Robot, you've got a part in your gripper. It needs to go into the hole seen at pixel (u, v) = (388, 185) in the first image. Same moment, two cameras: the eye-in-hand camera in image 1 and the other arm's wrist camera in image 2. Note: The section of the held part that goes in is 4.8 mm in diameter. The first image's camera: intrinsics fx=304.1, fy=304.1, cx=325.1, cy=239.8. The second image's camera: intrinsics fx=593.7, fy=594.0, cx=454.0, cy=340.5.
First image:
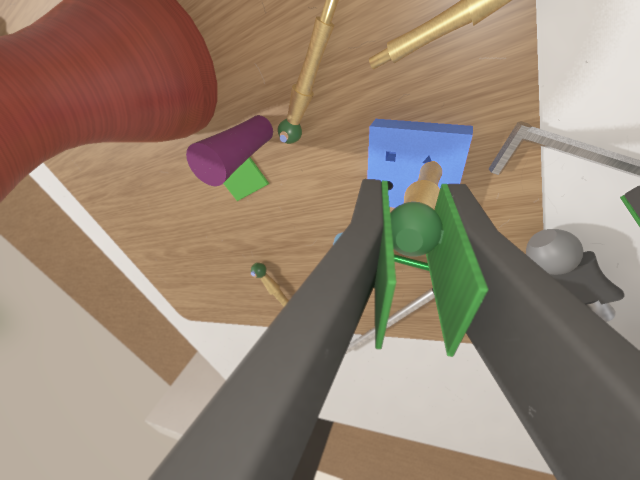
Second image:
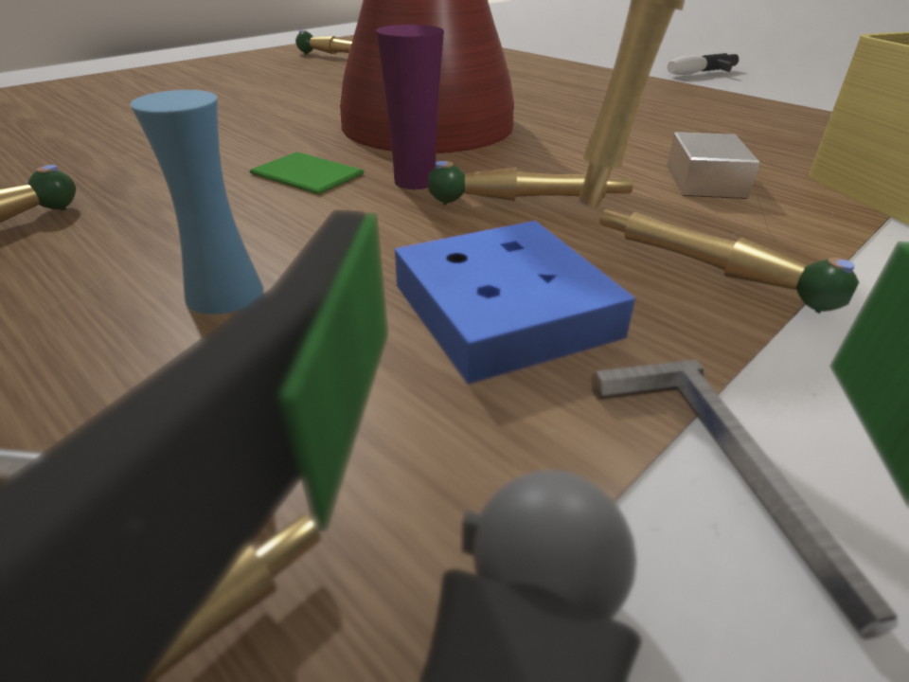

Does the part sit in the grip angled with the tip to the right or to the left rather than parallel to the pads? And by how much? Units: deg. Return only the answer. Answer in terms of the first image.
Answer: 15° right
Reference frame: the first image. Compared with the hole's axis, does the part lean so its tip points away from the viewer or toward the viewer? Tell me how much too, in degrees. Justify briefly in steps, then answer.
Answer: If it were straight, the part would be seen about 25° from end-on
It's seen about 14° from end-on
Its back end leans 25 - 14 = 11° toward the viewer, so its tip points away from the viewer
Answer: 11° away
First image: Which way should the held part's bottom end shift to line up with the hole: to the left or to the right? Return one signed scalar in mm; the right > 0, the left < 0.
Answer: -15.5
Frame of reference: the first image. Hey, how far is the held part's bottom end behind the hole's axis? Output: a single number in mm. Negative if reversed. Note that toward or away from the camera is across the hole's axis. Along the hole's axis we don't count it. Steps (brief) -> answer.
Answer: The first image: tip at (432, 166), hole at (388, 185)
The second image: tip at (588, 202), hole at (456, 258)
Let g be the gap along the axis, d the offset away from the first image's camera, and s the offset to the right in the first image
s ≈ 15.5 mm
In the first image it looks -13.6 mm out along the axis: 0.51 g + 0.86 d - 0.08 s = -13.6
In the second image it looks 12.3 mm out along the axis: 0.88 g - 0.11 d - 0.47 s = 12.3
Solving: g = 19.0 mm, d = -25.7 mm
Answer: -25.7
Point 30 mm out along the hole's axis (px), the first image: (372, 217)
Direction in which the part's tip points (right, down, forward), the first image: [0.37, -0.44, 0.82]
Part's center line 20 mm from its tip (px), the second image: (619, 107)
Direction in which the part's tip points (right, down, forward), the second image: [-0.19, 0.83, 0.52]
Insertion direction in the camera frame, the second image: [-0.01, 0.80, 0.59]
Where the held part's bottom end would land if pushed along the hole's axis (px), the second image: (577, 278)
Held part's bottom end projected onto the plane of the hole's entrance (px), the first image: (437, 148)
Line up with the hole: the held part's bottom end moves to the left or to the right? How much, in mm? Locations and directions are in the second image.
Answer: 29.5 mm left
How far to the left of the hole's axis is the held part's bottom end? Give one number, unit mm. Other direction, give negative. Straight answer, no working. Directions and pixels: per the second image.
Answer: -29.5
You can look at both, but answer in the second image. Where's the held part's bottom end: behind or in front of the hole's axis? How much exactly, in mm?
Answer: 6.1 mm in front
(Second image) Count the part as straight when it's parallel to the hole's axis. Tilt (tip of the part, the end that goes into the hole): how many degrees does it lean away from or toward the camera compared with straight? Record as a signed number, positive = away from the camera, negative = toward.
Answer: -6°
